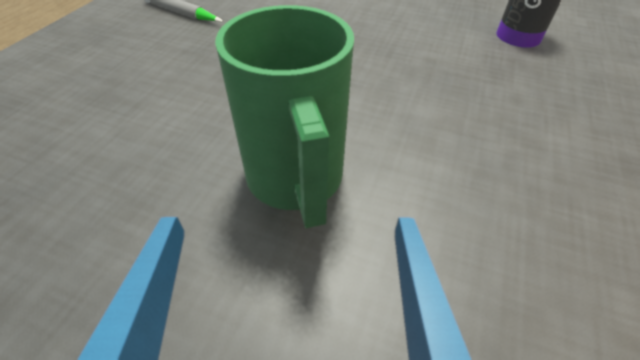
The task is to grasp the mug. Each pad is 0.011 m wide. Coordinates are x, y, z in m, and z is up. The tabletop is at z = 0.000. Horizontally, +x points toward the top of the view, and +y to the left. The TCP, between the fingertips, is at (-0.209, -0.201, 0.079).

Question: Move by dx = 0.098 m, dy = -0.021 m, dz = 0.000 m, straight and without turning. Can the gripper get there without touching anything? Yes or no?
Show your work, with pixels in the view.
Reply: Path of the gripper's tip: (288, 223) to (337, 73)
Height above the table: 0.079 m to 0.079 m
After 0.072 m, a finger hits the mug at (248, 111).
Answer: No
